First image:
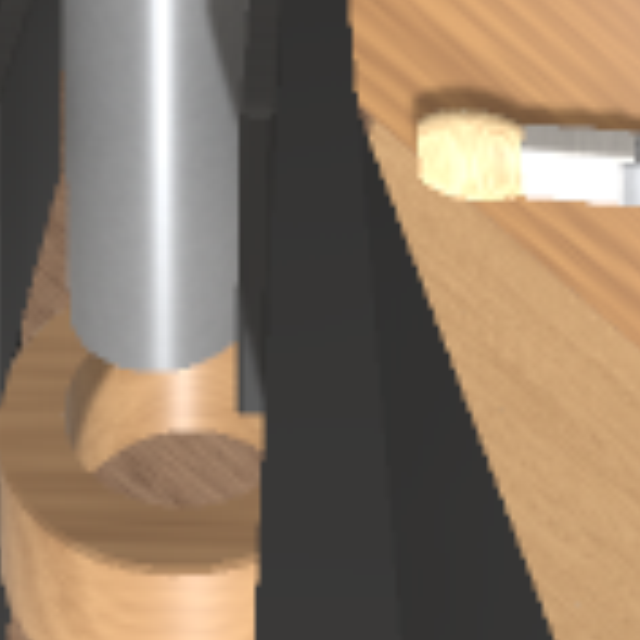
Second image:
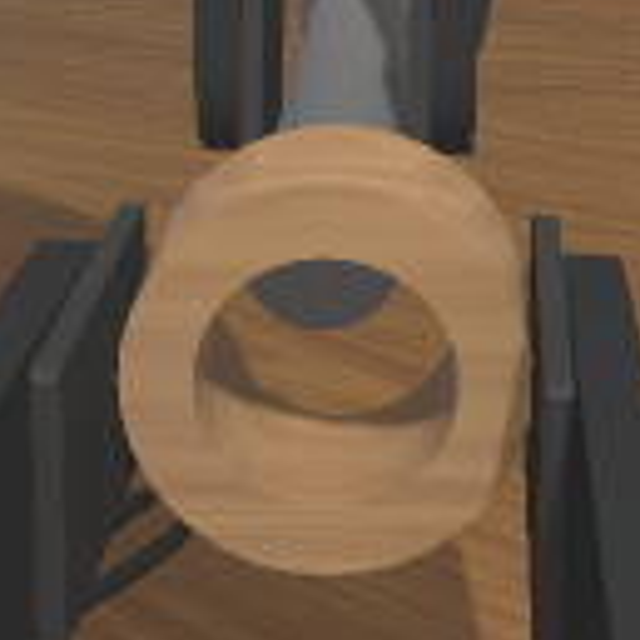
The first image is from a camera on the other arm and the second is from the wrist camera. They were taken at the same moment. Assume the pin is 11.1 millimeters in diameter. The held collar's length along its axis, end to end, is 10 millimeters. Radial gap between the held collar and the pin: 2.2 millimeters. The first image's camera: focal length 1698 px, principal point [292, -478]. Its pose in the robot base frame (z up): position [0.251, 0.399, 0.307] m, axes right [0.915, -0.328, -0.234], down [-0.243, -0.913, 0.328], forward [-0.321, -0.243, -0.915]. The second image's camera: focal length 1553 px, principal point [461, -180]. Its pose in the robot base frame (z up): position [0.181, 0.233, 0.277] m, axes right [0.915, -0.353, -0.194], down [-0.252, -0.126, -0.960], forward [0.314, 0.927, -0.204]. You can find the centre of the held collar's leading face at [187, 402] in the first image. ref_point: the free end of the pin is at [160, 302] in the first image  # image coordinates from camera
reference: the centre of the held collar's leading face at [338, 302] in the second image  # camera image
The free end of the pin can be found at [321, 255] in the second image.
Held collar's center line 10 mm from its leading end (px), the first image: [187, 526]
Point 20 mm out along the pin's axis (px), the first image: [161, 553]
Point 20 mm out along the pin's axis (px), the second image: [292, 411]
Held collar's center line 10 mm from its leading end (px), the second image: [326, 384]
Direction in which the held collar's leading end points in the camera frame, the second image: [-0.01, -0.16, 0.99]
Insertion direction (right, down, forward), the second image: [-0.01, -0.16, 0.99]
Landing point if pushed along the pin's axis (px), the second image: [346, 252]
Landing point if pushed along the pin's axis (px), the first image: [187, 306]
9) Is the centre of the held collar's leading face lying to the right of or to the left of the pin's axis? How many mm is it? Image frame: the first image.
Right, 1.7 mm
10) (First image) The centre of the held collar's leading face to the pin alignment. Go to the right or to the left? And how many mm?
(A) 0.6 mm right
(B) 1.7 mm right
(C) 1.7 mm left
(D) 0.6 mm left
C
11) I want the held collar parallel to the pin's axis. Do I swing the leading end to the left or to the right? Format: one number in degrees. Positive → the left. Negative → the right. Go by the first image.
0
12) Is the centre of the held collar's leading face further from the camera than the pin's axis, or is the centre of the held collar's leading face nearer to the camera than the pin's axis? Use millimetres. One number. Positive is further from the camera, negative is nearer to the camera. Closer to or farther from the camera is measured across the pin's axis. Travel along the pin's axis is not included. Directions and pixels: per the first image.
-0.4
